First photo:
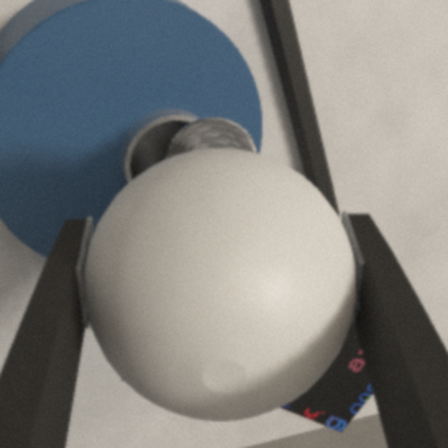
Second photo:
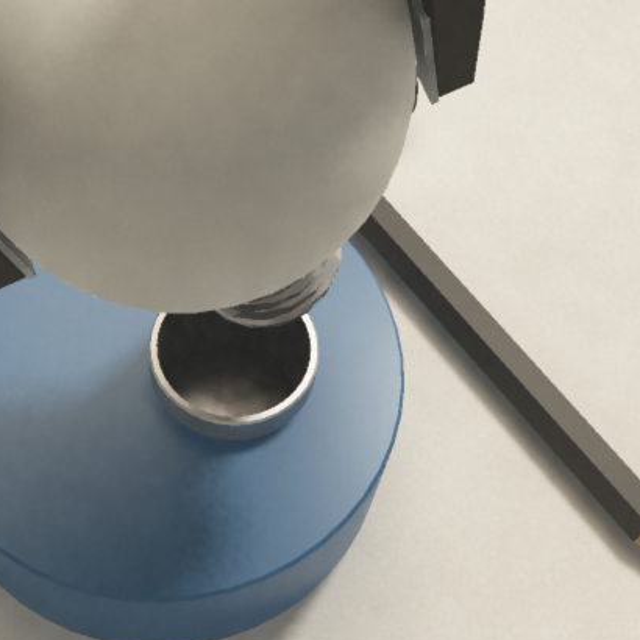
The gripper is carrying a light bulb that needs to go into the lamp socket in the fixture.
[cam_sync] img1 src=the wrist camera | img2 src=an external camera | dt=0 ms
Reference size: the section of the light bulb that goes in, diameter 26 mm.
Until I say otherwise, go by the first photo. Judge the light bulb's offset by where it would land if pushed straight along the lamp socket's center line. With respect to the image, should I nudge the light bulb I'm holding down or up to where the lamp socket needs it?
down

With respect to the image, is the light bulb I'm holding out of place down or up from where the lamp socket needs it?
up

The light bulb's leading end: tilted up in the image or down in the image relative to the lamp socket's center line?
Up

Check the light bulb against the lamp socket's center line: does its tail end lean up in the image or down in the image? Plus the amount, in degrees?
Down, 4.9°

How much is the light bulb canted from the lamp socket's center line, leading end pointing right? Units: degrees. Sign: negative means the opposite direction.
16.2

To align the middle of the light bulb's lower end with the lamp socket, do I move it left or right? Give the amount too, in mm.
Left, 7 mm

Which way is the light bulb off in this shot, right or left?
It's off to the right.
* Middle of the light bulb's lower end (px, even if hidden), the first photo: [212, 157]
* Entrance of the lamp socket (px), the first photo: [173, 163]
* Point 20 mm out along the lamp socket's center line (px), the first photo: [192, 189]
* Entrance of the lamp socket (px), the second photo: [233, 346]
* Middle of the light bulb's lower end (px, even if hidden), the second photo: [266, 256]
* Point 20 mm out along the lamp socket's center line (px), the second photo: [238, 288]
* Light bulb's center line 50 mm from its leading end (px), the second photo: [196, 115]
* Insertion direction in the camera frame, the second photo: [0.00, 0.44, 0.90]
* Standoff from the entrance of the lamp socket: 15 mm
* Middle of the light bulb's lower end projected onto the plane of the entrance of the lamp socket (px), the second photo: [260, 302]
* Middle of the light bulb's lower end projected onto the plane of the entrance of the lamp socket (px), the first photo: [196, 138]
